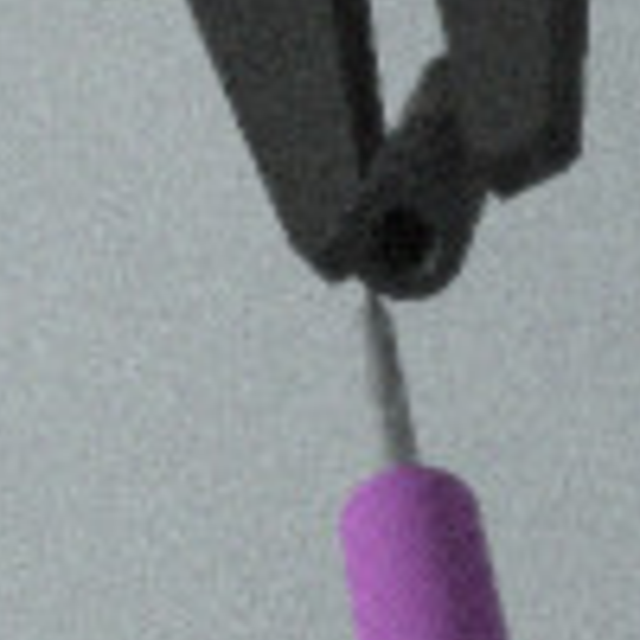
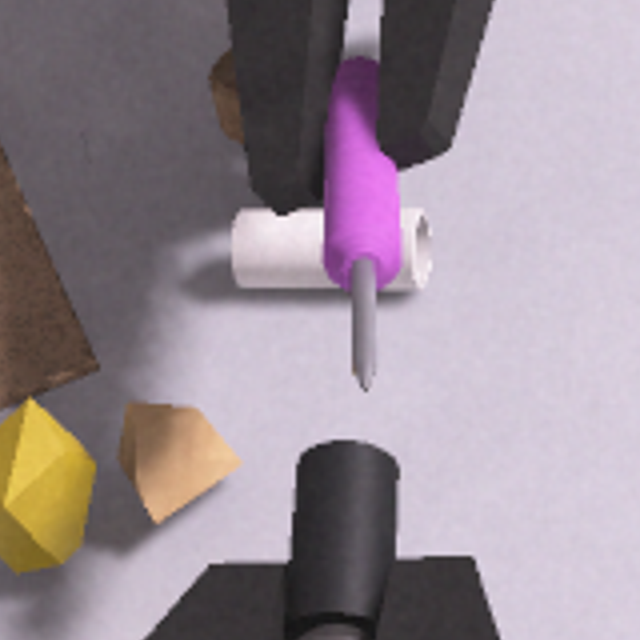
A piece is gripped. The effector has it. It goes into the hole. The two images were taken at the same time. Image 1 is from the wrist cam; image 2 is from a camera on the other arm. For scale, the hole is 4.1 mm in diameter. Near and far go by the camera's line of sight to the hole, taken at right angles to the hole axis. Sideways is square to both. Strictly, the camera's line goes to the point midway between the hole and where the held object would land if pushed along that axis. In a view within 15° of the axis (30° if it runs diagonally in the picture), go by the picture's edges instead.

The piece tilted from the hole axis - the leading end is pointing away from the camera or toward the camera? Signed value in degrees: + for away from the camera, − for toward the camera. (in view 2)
-20

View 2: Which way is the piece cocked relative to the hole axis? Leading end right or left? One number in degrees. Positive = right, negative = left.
2
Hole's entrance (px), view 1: (403, 242)
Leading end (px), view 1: (368, 289)
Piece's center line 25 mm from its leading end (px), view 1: (416, 556)
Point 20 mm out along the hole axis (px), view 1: (349, 364)
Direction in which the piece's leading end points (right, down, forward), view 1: [-0.21, -0.51, 0.83]
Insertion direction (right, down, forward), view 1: [0.04, -0.30, 0.95]
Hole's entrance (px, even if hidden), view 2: (348, 468)
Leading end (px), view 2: (365, 390)
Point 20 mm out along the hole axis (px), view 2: (360, 276)
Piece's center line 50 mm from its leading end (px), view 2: (360, 133)
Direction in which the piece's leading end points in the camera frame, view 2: [0.07, 0.49, -0.87]
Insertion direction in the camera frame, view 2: [0.00, 0.75, -0.66]
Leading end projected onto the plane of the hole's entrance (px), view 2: (360, 466)
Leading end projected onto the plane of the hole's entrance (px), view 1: (388, 246)
